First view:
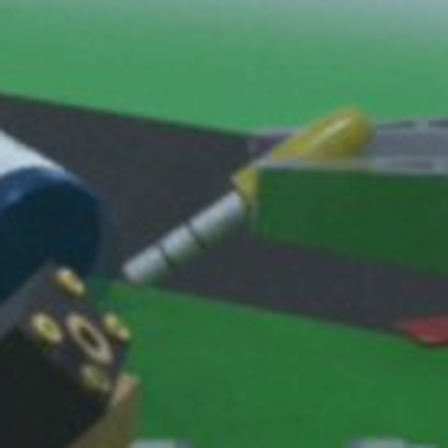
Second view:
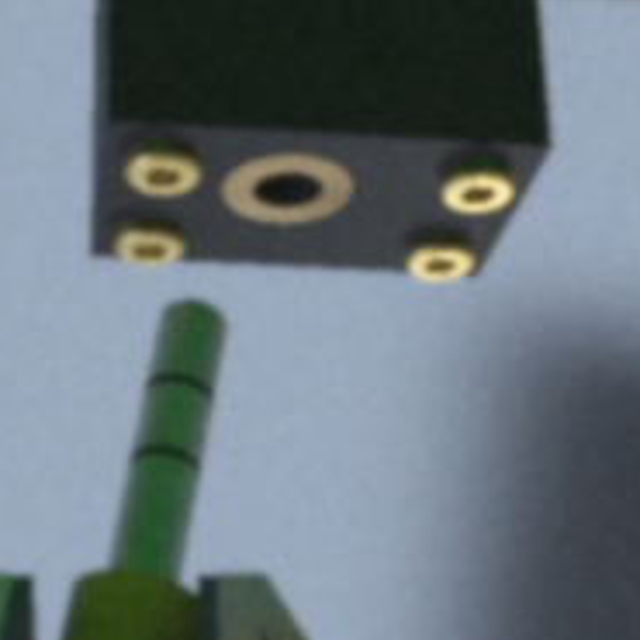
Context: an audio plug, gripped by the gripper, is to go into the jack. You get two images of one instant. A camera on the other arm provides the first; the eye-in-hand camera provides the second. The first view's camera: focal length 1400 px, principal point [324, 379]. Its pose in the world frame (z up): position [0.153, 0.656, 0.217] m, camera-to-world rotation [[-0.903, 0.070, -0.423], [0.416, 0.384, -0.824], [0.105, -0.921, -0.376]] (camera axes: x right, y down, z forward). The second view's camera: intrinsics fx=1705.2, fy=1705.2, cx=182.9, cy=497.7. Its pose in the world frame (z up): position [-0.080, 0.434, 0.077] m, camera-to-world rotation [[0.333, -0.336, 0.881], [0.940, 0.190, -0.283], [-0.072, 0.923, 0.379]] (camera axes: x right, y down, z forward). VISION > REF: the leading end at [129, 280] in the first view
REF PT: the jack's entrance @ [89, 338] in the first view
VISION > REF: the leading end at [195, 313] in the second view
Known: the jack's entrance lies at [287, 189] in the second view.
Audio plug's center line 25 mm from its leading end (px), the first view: [227, 214]
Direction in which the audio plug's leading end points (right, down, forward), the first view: [-0.83, 0.56, 0.02]
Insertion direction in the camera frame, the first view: [-0.75, 0.61, 0.24]
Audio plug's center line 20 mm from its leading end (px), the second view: [158, 499]
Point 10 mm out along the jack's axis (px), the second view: [290, 285]
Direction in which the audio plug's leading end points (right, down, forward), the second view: [0.16, -0.85, 0.50]
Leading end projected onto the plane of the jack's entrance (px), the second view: [194, 196]
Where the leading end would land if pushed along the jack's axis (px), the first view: [88, 317]

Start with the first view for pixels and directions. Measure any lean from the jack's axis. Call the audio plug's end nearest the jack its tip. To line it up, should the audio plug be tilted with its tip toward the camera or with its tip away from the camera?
Tilt it 12° with its tip away from the camera.

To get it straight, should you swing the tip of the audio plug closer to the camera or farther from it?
farther

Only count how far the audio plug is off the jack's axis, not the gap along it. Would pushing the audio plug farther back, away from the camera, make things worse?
Yes

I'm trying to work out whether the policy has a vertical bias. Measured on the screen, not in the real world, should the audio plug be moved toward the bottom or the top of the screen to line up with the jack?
Bottom

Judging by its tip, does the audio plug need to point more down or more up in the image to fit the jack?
down

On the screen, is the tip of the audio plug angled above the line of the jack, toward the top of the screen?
Yes

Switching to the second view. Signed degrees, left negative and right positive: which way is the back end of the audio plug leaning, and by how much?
-9°

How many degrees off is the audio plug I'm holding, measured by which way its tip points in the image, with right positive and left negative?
9°
